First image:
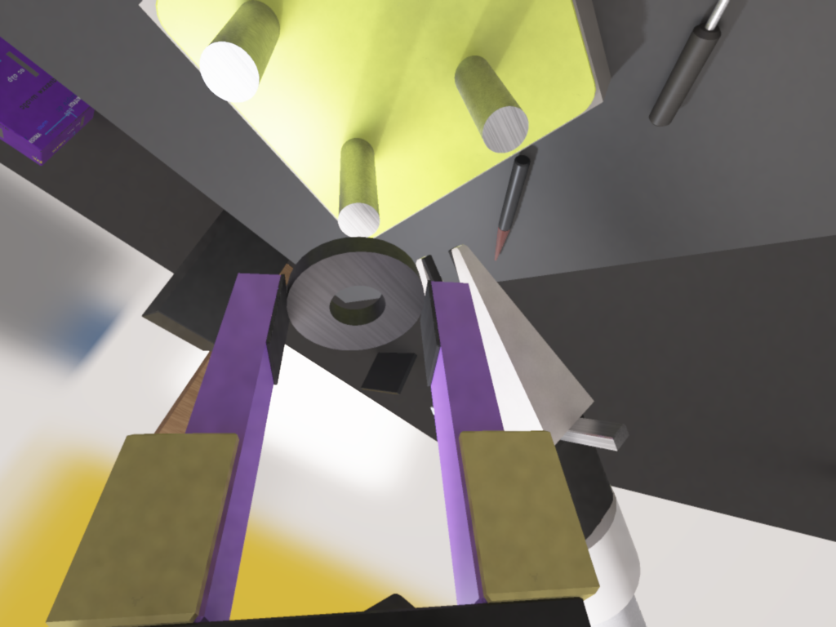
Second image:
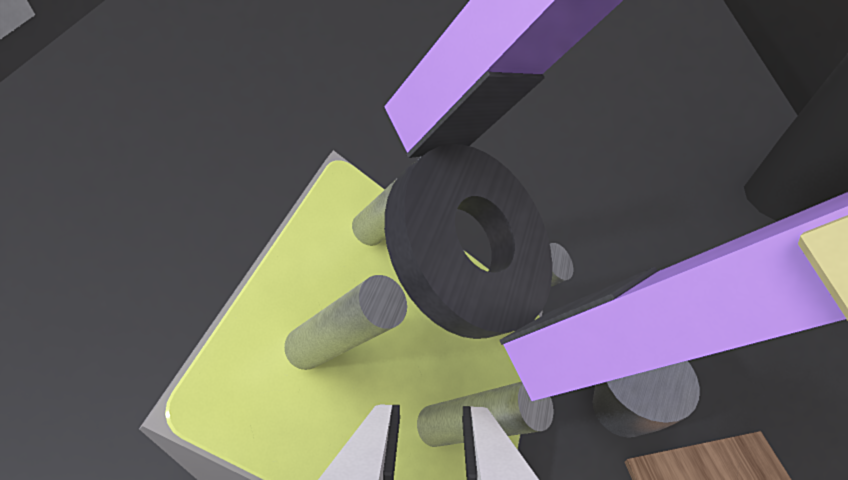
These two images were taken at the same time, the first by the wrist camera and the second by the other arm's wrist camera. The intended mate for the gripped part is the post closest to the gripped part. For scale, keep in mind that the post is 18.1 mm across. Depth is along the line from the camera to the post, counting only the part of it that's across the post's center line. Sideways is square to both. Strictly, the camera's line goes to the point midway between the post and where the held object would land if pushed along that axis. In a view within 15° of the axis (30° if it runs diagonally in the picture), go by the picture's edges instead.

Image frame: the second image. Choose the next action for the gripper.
Swing the gripped part's tail end 4° up in the image, pivoting on its leading end. Move the gripped part 2.0 mm down in the image and 1.0 mm farther from the camera. Then guide it straight on.
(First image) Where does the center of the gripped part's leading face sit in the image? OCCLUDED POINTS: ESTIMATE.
(355, 290)
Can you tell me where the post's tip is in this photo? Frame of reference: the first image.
(359, 221)
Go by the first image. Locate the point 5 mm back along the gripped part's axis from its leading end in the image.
(357, 299)
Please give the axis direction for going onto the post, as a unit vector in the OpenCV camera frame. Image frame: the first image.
[-0.11, -0.71, 0.69]
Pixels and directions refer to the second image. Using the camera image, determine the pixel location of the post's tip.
(383, 301)
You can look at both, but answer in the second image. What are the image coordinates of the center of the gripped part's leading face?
(463, 244)
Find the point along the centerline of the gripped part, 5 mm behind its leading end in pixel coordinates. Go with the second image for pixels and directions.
(476, 238)
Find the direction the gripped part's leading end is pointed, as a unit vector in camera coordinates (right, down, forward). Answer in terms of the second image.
[-0.60, 0.33, 0.73]
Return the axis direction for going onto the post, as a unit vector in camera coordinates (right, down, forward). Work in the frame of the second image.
[-0.57, 0.39, 0.72]
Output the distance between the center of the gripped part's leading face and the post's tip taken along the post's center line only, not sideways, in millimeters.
43.4 mm
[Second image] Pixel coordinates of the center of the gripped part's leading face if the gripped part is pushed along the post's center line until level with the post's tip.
(378, 297)
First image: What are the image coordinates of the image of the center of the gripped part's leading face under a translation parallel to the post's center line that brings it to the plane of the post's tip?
(354, 223)
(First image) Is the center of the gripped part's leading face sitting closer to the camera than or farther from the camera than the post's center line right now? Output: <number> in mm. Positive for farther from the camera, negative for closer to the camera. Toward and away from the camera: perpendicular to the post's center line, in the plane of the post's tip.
1.2
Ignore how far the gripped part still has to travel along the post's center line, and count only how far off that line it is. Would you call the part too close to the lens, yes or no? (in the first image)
No
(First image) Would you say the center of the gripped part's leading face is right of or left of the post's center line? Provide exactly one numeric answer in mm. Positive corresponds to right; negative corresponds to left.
-1.9
